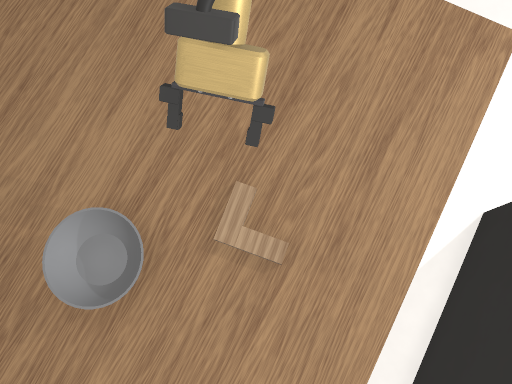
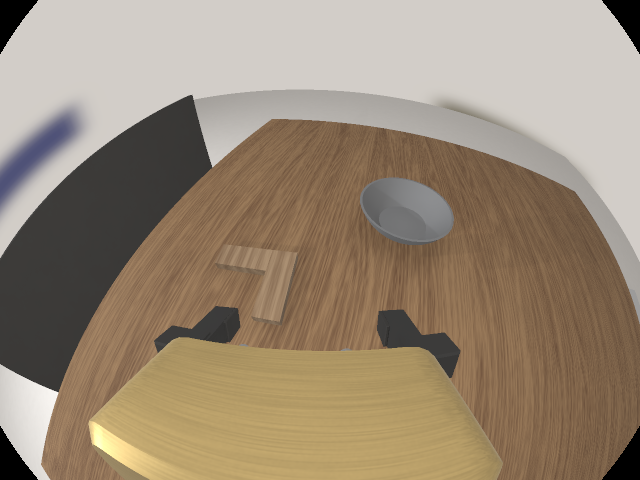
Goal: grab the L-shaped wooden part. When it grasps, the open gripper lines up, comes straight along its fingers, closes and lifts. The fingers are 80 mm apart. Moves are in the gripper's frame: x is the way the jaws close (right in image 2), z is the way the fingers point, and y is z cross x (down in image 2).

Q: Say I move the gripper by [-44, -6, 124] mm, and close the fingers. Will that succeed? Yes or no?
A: No

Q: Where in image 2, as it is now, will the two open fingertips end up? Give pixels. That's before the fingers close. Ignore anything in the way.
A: [240, 259] and [311, 260]
